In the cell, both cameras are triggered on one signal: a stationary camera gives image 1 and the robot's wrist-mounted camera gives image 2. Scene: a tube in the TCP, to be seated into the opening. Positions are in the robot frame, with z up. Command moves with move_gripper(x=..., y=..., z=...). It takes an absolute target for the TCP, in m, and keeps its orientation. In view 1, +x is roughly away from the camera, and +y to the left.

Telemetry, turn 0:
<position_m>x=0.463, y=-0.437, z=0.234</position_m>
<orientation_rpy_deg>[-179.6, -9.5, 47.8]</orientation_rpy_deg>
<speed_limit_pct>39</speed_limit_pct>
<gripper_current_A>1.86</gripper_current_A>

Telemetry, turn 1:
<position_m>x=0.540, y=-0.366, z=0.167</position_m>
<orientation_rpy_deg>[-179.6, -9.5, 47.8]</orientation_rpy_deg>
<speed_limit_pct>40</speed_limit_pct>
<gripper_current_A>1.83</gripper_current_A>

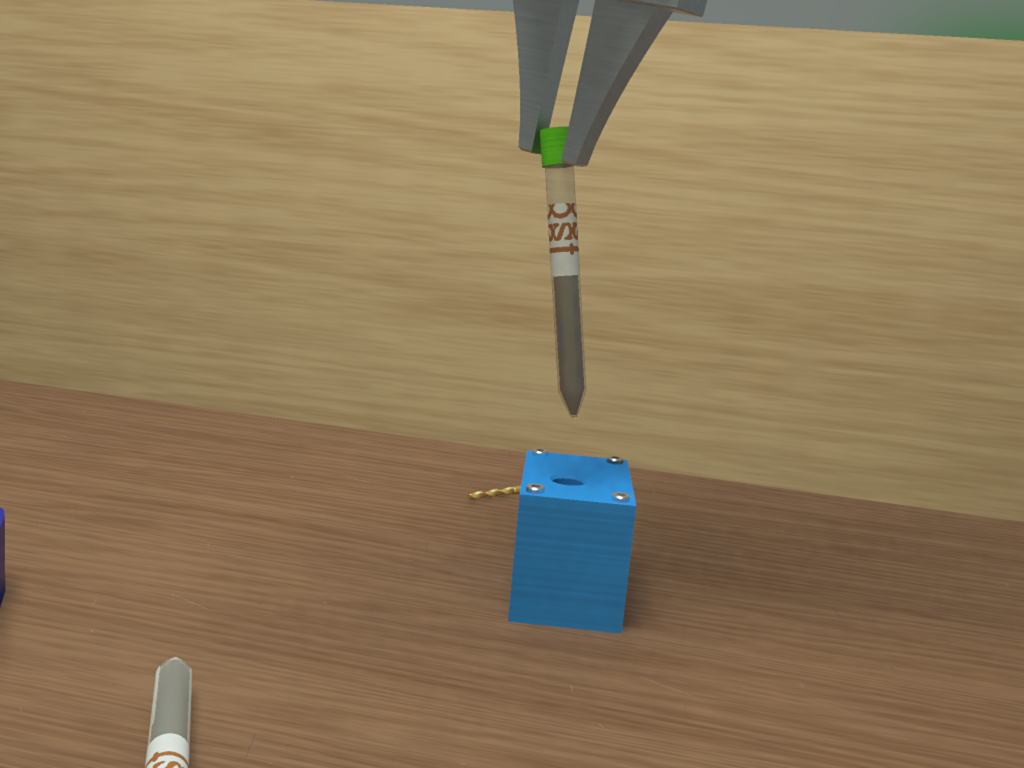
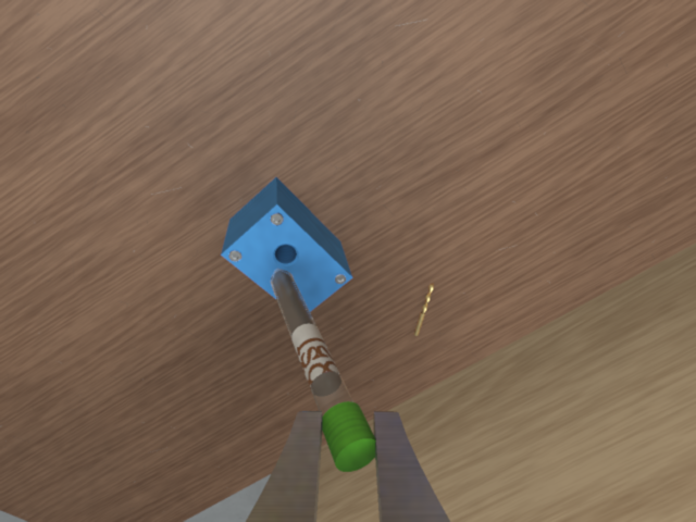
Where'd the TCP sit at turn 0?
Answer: x=0.463, y=-0.437, z=0.234
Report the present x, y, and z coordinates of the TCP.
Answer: x=0.540, y=-0.366, z=0.167
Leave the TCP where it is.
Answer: move_gripper(x=0.540, y=-0.366, z=0.167)
